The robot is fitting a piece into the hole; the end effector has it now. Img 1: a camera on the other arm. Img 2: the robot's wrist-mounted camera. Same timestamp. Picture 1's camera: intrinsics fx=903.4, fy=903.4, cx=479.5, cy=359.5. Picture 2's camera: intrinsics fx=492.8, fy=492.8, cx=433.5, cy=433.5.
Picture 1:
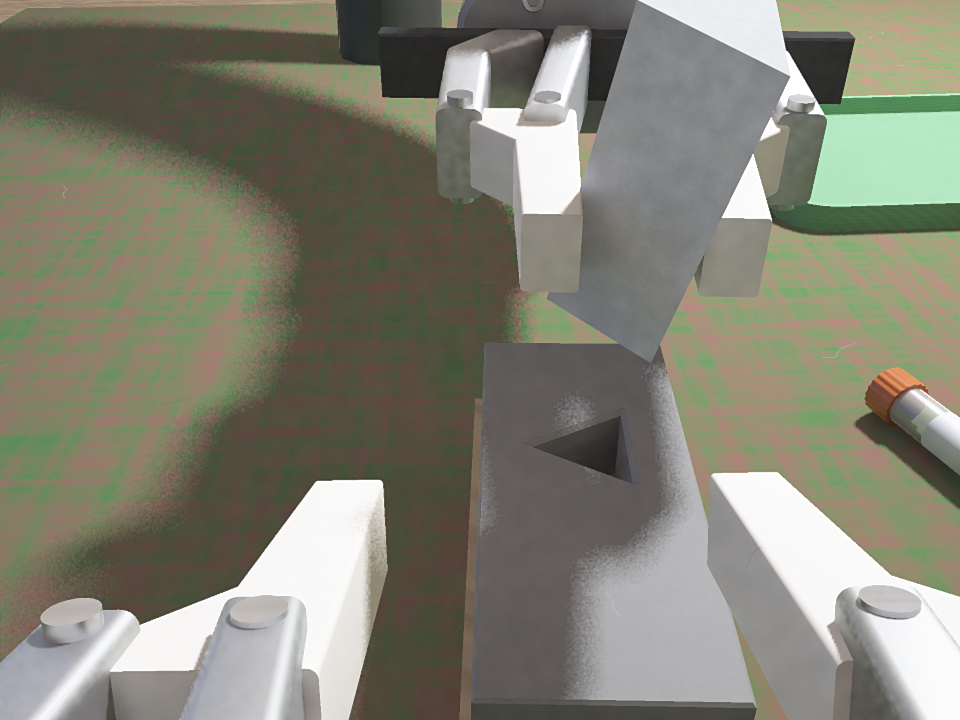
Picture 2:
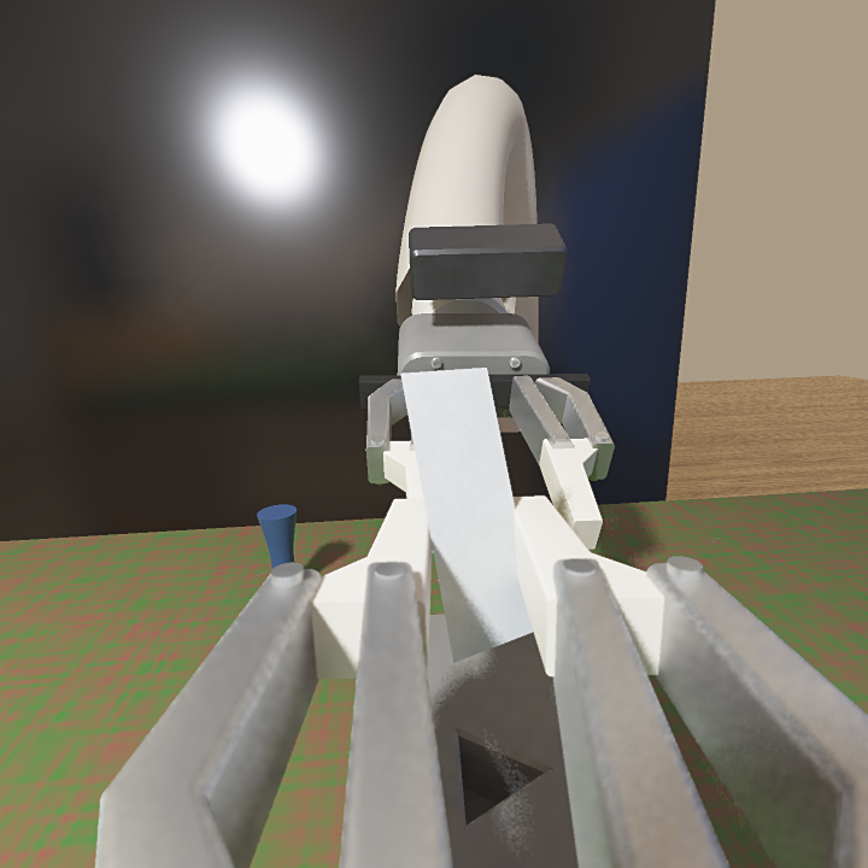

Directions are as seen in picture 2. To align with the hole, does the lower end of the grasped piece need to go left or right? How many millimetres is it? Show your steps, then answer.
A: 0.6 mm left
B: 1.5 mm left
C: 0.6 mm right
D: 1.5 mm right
Tip at (482, 639), hole at (489, 771)
Gap along the axis ≈ 30.5 mm
Pushed straight in, it lands at (482, 760)
Its miss has a component of 7.0 px left
Scale that way ≈ 4.7 px/mm
Offset = 7.0 / 4.7 = 1.5 mm
Final answer: D
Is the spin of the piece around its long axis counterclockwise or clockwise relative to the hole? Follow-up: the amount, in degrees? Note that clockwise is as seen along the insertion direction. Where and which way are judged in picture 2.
Clockwise, 2°
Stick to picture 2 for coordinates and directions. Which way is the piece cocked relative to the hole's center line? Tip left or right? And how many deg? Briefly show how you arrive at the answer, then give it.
Tip at (482, 639)
50 mm back along its center line: (436, 398)
If it were straight, that would be at (481, 394)
The difference has a component of 49.6 px left
At about 5.17 px/mm, that's 49.6 / 5.17 = 9.6 mm
Its top leans asin(9.6 / 50) = 11° that way, so its tip points right
Final answer: Right, 11°
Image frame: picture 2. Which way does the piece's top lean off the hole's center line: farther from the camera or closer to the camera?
Farther
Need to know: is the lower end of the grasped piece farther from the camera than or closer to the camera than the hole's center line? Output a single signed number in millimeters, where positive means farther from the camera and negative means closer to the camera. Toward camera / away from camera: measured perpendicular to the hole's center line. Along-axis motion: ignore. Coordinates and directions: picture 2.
2.6
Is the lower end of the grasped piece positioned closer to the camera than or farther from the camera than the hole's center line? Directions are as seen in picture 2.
Farther
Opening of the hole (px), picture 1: (595, 444)
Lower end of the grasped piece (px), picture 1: (615, 309)
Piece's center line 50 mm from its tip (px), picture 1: (720, 49)
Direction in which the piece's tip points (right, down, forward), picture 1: [-0.14, 0.59, 0.80]
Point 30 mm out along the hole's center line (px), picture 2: (489, 650)
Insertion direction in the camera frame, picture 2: [0.03, 0.97, 0.25]
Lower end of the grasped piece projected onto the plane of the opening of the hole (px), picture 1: (602, 453)
